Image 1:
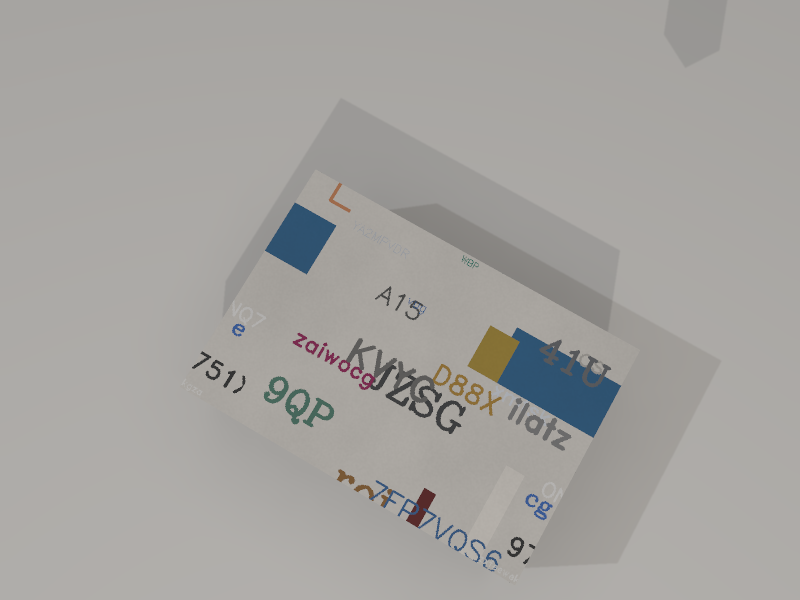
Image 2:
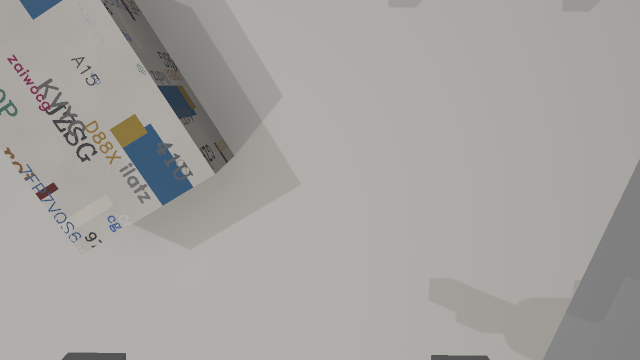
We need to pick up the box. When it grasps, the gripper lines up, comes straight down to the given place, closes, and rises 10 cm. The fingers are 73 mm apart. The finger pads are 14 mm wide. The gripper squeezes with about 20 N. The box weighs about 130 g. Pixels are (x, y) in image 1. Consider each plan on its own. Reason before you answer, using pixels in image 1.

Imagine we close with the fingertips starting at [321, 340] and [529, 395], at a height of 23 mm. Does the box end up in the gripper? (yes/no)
Way in: a finger hits the box at [552, 369].
Answer: no

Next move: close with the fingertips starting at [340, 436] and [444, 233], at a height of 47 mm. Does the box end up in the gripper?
Way in: a finger hits the box at [336, 479].
Answer: No
